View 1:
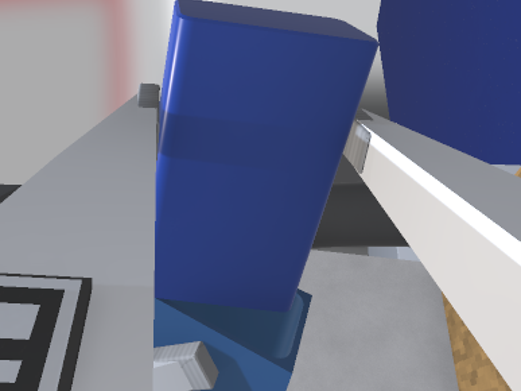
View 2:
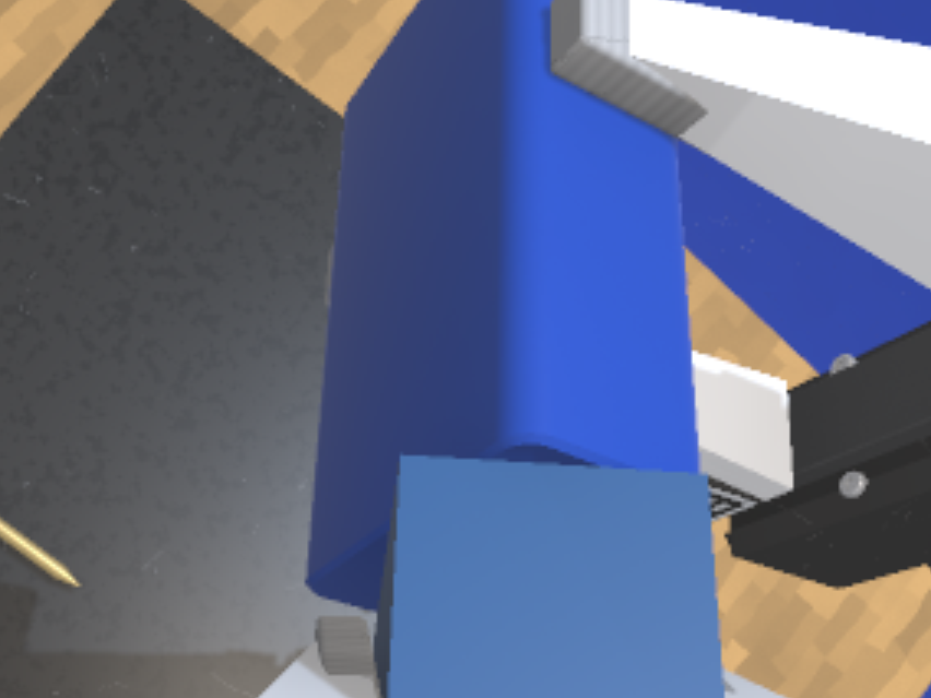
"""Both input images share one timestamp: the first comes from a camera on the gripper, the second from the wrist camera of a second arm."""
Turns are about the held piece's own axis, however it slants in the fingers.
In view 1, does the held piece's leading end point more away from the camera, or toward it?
Away
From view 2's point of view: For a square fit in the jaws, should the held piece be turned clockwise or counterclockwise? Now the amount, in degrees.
Clockwise, 0.1°
